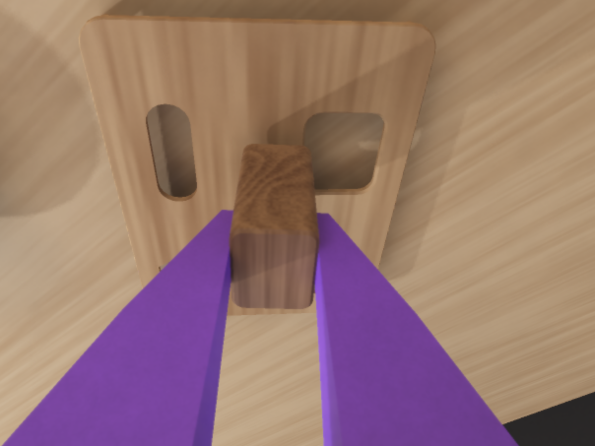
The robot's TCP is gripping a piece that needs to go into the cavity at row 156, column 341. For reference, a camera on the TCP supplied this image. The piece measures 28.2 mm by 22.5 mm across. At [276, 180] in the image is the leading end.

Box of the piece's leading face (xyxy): [245, 144, 309, 212]
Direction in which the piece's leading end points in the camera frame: [-0.01, -0.60, 0.80]
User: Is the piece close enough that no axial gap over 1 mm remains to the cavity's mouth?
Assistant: No
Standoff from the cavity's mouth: 5.9 mm
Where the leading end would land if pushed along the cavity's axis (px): [275, 170]
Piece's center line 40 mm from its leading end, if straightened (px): [284, 266]
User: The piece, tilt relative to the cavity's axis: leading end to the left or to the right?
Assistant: Right
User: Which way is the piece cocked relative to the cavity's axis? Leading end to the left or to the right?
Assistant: Right
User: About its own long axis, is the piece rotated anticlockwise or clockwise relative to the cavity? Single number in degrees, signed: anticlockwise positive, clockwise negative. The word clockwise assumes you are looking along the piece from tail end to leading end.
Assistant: 0
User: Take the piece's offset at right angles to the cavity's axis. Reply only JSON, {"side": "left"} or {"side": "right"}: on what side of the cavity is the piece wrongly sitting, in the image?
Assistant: {"side": "left"}
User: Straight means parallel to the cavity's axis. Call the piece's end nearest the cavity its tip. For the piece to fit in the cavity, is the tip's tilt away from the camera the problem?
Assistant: Yes
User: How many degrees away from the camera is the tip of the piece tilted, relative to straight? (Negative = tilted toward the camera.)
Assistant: 5°
